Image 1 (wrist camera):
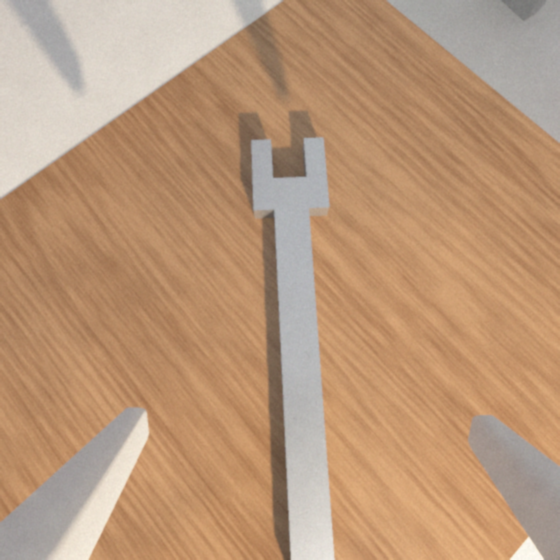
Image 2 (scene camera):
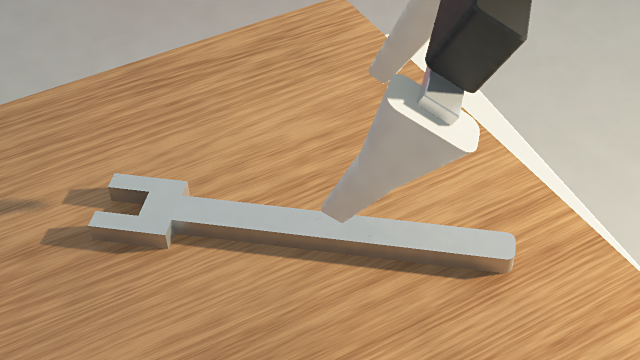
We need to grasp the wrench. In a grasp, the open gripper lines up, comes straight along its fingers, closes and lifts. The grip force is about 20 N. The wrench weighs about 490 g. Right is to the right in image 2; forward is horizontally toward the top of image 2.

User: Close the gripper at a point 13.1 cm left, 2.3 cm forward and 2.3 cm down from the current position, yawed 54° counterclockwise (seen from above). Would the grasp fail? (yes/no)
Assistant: yes
